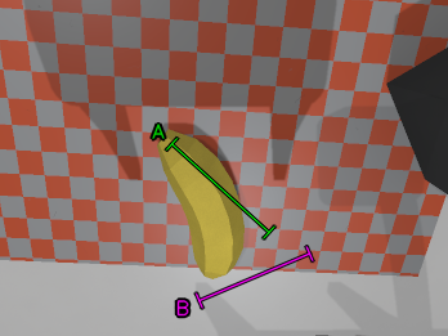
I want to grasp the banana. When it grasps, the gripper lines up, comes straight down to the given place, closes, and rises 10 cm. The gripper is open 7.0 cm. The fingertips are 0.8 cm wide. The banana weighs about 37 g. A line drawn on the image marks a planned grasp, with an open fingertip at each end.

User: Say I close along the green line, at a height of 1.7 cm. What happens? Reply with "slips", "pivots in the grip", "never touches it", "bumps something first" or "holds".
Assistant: slips
